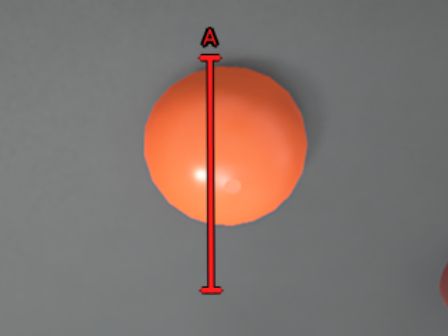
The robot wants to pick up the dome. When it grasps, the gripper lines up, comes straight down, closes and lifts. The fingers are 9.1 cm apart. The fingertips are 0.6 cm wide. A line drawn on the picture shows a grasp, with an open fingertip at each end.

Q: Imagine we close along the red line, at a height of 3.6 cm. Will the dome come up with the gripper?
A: No
